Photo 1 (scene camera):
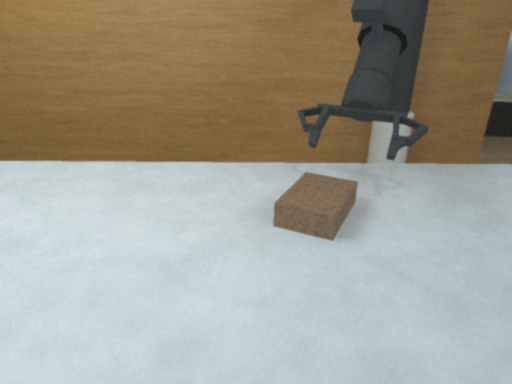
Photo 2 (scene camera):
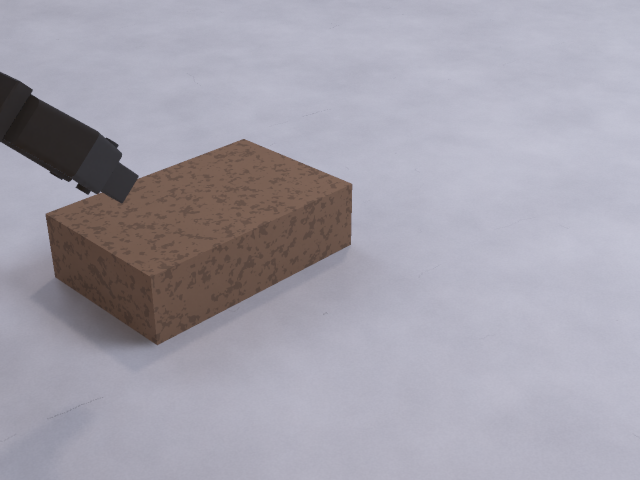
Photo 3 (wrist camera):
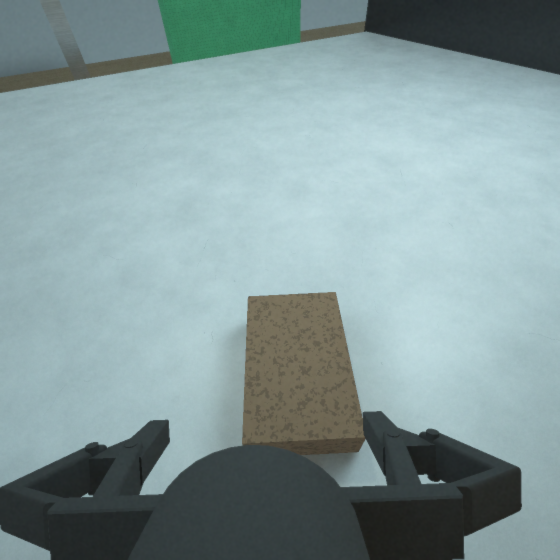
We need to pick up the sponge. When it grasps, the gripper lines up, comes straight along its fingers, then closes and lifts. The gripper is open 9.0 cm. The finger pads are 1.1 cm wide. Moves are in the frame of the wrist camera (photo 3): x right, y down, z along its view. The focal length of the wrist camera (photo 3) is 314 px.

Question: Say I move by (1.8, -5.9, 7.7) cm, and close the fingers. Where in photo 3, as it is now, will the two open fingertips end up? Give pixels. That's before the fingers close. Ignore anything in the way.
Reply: (233, 296) and (360, 290)

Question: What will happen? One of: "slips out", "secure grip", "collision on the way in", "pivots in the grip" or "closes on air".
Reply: closes on air

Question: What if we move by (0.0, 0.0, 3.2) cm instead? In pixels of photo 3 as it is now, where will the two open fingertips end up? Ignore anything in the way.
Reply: (189, 404) and (348, 397)

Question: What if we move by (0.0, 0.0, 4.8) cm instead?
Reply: (196, 393) and (342, 387)

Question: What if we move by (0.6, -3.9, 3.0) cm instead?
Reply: (199, 336) and (360, 329)

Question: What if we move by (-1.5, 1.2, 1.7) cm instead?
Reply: (151, 438) and (324, 431)

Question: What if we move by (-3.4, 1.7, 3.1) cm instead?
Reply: (129, 434) and (288, 428)

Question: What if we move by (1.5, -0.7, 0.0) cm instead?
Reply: (202, 417) and (395, 409)

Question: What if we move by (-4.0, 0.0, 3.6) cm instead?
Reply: (122, 401) and (277, 395)

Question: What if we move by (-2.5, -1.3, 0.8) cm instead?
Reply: (123, 397) and (307, 389)
